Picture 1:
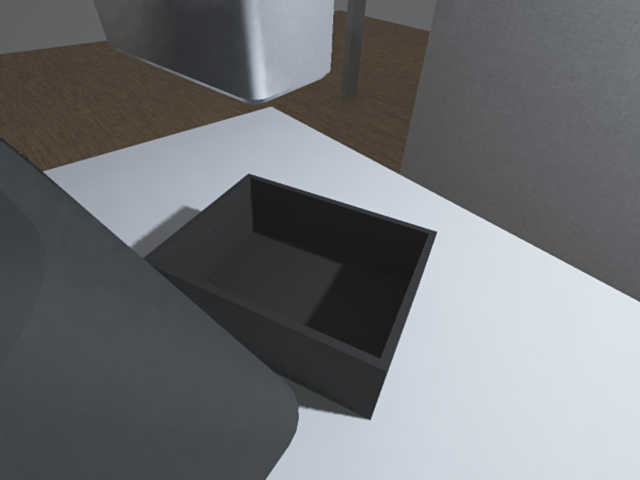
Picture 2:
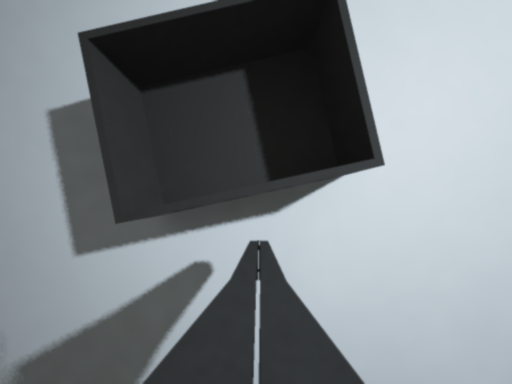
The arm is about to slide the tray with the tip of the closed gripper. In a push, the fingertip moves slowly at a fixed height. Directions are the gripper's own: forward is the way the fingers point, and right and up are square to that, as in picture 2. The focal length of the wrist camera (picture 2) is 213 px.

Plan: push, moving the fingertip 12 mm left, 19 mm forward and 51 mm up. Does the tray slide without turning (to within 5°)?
Yes

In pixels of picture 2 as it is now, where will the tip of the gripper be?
(238, 142)

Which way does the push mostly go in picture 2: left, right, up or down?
up
